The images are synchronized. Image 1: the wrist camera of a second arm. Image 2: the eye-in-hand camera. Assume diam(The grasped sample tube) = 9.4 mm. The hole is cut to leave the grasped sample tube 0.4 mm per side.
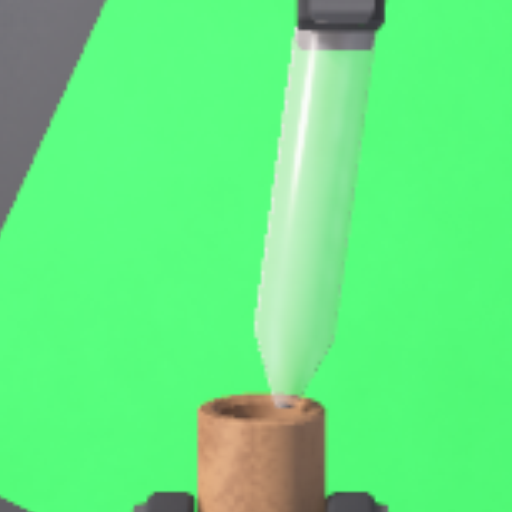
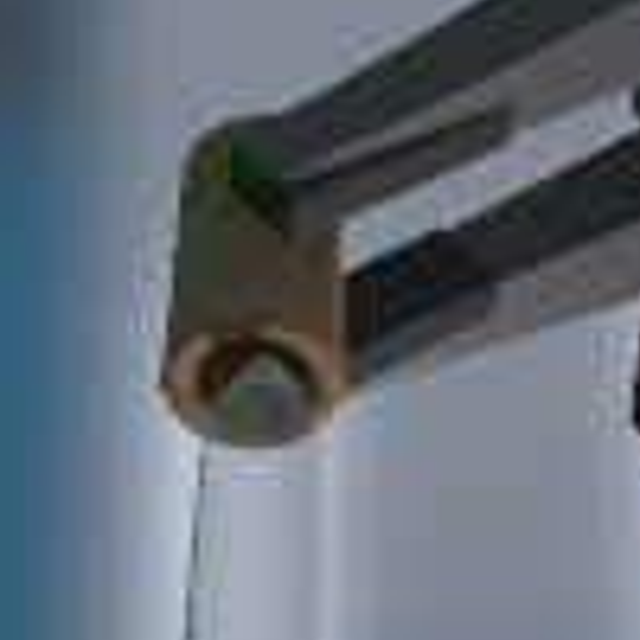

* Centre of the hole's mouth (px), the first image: [261, 406]
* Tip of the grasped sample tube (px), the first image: [284, 406]
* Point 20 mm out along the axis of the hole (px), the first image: [261, 234]
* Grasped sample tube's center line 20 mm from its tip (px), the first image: [308, 234]
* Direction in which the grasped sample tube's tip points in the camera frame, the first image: [-0.14, 0.99, 0.00]
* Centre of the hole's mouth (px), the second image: [252, 388]
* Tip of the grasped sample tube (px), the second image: [265, 367]
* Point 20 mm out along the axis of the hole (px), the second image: [243, 581]
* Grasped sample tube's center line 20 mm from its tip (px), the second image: [258, 533]
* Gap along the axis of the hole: 0 mm
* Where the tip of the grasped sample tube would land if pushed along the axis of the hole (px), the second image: [265, 365]
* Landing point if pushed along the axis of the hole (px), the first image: [284, 408]
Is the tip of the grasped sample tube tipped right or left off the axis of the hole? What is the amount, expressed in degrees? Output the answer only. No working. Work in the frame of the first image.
7.8° left
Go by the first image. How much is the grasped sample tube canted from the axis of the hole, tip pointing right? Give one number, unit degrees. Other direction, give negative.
-7.8
